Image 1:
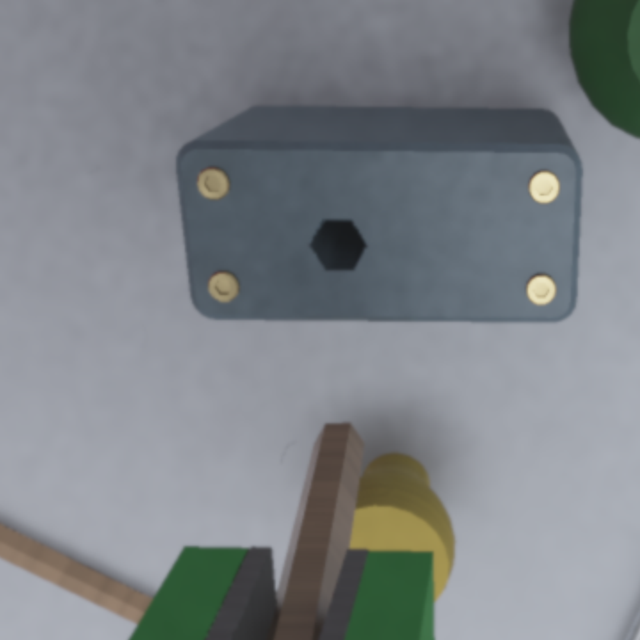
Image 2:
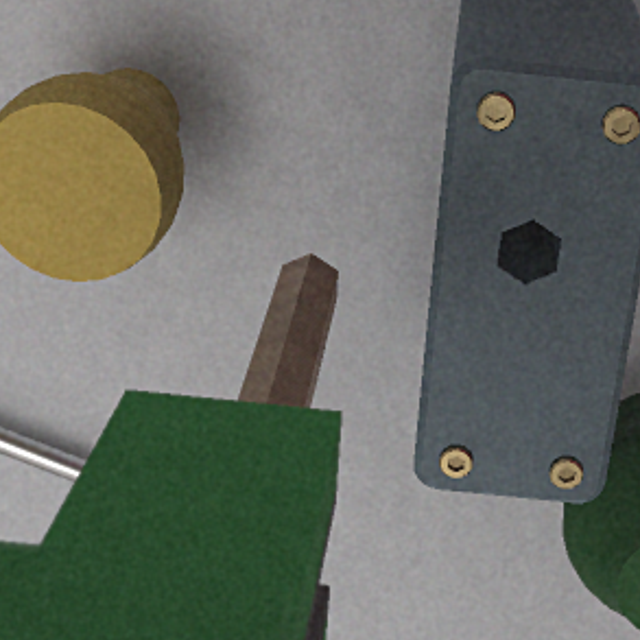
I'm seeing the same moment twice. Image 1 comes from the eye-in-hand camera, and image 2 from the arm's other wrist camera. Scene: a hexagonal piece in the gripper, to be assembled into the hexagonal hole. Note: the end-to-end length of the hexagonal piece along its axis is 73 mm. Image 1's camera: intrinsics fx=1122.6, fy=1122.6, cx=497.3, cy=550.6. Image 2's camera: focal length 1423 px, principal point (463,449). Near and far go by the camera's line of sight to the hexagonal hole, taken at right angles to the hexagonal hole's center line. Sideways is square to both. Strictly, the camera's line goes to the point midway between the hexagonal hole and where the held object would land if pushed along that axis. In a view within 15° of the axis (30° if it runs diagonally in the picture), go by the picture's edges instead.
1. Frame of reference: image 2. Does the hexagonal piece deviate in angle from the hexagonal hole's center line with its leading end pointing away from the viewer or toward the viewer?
Toward
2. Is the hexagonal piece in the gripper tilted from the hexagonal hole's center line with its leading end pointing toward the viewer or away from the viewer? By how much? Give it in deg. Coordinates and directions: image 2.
Toward, 2 degrees
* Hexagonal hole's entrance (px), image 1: (338,245)
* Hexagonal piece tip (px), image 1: (339,443)
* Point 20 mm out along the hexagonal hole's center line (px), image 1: (320,278)
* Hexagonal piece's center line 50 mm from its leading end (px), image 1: (303,623)
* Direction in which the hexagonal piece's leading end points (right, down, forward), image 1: [-0.05, -0.46, 0.89]
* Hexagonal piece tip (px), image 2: (309,282)
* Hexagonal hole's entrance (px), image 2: (529,252)
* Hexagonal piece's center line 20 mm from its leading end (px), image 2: (285,367)
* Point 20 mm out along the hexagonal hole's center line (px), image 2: (532,320)
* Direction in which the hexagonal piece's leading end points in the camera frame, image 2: [0.03, -0.52, 0.85]
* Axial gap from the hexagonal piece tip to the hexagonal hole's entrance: 14.7 mm
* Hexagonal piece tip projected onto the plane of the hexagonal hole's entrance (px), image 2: (324,235)
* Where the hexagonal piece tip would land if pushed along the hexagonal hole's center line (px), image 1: (350,407)
